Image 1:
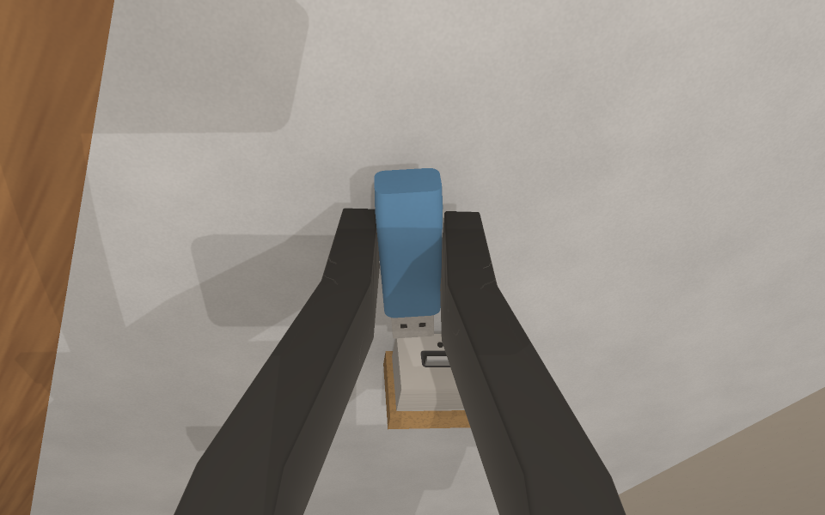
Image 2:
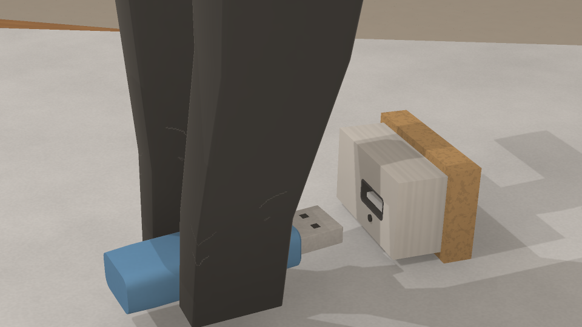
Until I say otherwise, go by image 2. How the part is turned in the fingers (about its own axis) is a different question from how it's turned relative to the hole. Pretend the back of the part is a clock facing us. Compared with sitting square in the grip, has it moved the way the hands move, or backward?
It has moved backward, 5°.
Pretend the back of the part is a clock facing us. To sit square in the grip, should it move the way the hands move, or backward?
It should move the way the hands move, 5°.
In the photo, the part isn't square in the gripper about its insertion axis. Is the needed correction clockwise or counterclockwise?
Clockwise
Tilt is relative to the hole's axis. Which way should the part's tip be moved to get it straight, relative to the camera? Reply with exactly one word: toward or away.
toward
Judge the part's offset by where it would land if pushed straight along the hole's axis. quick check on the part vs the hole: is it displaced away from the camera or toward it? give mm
toward the camera, 11.4 mm
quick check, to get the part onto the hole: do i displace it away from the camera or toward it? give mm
away from the camera, 11.4 mm
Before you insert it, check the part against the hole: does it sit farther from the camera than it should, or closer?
Closer
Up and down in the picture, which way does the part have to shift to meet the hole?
Up
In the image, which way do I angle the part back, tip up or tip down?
Tip down
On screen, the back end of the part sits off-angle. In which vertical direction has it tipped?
Down
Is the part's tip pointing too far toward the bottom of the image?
No
